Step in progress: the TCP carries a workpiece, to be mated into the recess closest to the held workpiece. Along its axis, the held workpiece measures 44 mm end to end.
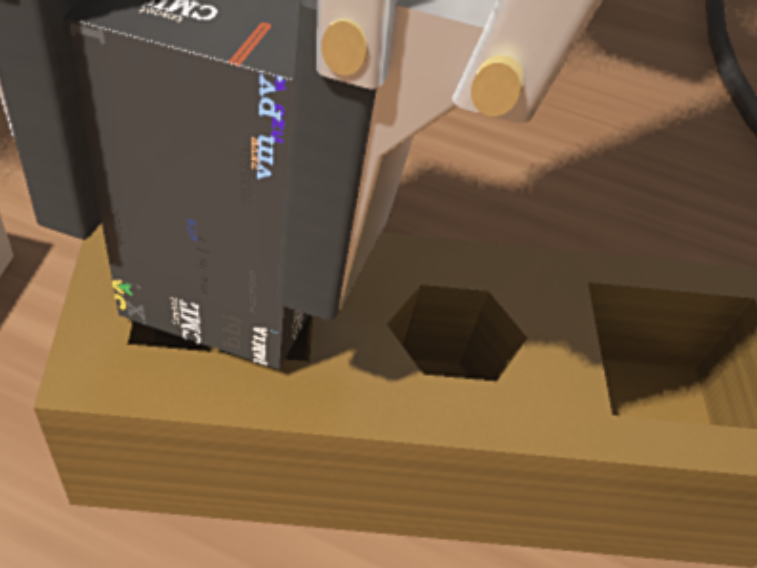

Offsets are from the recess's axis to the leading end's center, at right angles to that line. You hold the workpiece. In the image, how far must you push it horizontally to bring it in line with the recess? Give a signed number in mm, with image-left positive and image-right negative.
-0.7 mm
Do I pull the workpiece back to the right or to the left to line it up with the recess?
right
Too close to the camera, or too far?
Too close.
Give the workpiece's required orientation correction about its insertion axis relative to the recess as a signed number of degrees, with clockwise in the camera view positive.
-18°
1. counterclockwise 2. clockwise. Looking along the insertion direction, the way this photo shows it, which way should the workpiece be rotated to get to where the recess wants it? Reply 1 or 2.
1
